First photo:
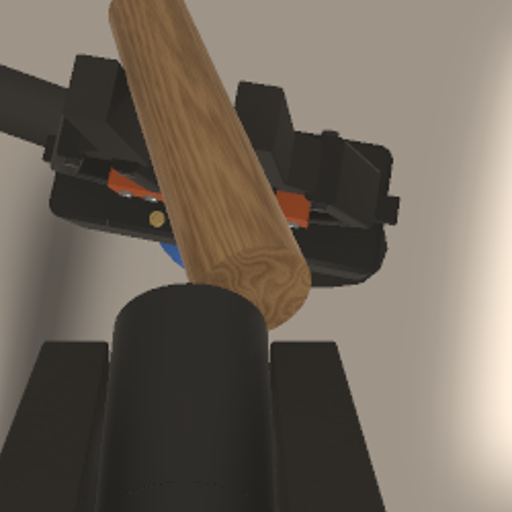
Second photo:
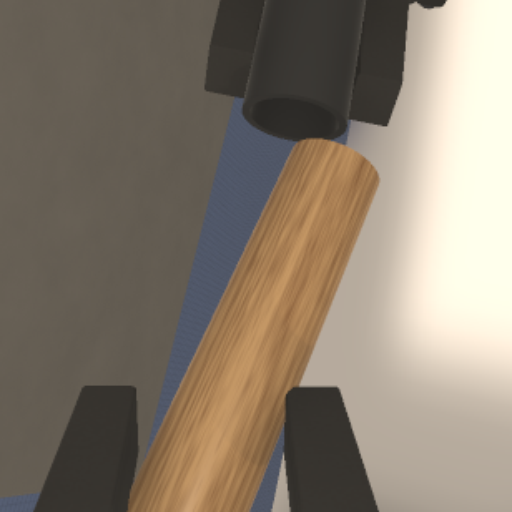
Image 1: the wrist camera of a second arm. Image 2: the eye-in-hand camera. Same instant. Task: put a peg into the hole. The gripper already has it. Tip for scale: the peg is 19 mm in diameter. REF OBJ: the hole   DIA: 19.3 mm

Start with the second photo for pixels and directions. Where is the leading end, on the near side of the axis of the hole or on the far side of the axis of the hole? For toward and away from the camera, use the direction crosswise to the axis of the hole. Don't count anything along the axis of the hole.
Near side

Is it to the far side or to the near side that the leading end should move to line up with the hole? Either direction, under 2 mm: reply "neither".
Far side
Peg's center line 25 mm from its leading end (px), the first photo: (217, 196)
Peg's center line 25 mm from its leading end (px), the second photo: (289, 272)
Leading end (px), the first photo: (254, 292)
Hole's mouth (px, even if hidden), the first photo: (190, 333)
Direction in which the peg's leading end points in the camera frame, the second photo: [0.43, -0.76, 0.49]

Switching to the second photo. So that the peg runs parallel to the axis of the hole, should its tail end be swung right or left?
Right

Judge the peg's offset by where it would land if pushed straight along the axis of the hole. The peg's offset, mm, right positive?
10 mm
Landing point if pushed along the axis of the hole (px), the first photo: (256, 348)
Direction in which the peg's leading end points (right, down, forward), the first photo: [0.23, 0.49, -0.84]
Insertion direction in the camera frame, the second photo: [0.21, -0.89, 0.42]
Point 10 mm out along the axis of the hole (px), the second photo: (286, 161)
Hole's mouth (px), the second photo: (293, 119)
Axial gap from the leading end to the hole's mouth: 11 mm
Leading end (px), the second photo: (334, 167)
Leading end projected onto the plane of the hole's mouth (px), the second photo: (341, 121)

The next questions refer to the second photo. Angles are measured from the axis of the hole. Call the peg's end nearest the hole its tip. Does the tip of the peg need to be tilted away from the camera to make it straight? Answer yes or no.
no

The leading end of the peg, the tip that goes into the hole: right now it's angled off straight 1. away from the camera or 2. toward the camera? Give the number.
1
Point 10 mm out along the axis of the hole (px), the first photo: (191, 280)
